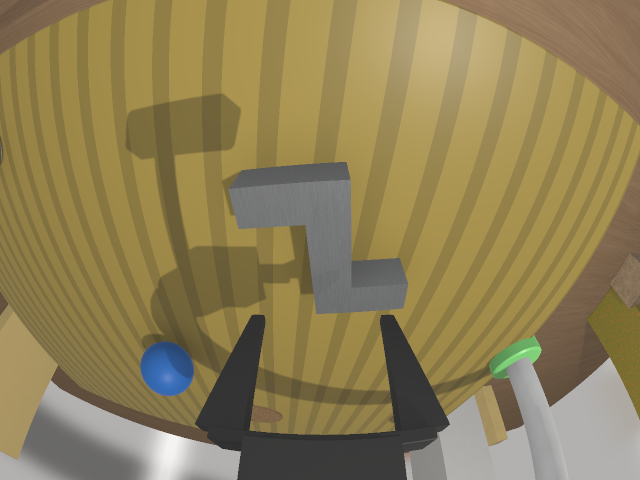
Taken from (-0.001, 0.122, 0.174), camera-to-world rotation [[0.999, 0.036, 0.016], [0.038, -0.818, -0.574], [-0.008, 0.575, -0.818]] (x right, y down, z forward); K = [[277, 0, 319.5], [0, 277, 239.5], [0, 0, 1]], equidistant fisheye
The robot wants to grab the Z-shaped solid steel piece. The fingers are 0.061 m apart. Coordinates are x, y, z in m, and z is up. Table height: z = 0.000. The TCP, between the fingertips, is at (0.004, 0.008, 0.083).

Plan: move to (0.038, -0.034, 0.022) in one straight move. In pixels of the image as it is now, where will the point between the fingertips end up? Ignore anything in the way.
(363, 293)

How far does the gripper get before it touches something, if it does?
About 0.070 m
